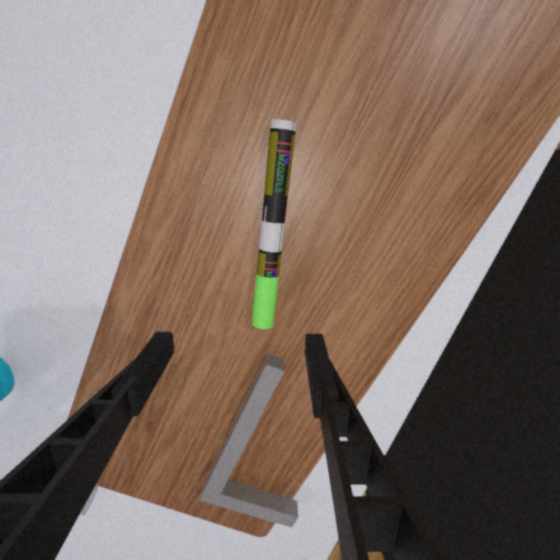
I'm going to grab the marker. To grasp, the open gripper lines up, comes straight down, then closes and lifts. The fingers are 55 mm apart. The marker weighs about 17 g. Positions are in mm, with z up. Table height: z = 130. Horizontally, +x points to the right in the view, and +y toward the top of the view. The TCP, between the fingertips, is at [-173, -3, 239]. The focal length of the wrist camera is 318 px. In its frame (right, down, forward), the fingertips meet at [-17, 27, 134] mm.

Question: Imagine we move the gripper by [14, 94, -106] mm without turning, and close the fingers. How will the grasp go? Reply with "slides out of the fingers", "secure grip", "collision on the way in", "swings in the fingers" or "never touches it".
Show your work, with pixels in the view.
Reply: Open fingertips: [231, 127] and [318, 128]
Their height above the table: 3 mm
Way in: clear.
The fingers overlap it by 13 mm from their tips.
Width at the pads: 15 mm
Once gripped, the pads press on it head-on.
Weight: about 17 g
Center of mass: [271, 233], 68 mm horizontally from the middle of where it's gripped
The pads can hold that.
Answer: secure grip
